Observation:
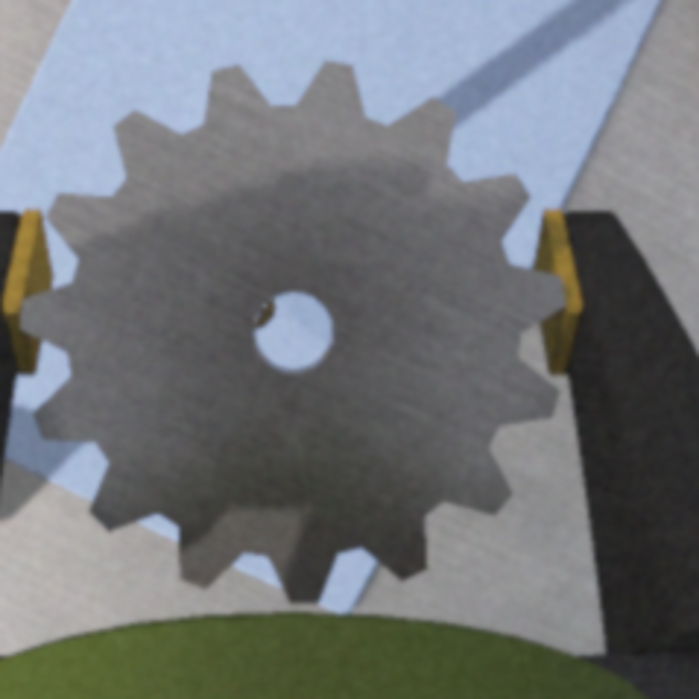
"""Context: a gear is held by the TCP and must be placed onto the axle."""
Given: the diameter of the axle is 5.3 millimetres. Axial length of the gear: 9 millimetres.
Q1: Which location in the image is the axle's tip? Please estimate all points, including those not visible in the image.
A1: (252, 306)
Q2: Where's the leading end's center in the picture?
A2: (293, 330)
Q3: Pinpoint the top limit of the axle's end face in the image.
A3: (252, 283)
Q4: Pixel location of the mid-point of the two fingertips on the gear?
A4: (292, 241)
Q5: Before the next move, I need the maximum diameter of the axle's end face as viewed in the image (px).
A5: 47 px
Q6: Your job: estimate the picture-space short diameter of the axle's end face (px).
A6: 46 px
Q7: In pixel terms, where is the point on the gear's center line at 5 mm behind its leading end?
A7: (293, 331)
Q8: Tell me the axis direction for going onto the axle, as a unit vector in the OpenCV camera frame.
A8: [-0.03, -0.09, 1.00]
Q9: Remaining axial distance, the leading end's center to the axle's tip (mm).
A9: Can't tell exactly from nearly end-on: about 7 to 23 mm. A side view would settle it.
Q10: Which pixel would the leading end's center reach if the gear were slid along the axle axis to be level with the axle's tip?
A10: (287, 300)
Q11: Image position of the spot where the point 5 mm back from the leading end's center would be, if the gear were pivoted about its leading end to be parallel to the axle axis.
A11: (295, 339)
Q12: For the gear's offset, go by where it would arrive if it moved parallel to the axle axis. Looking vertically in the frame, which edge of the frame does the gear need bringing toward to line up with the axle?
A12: The bottom edge
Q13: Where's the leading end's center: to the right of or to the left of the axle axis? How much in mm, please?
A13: right, 4 mm
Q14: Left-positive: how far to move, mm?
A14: 4 mm
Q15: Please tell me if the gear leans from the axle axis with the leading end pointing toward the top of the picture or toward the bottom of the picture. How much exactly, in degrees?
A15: down, 9°
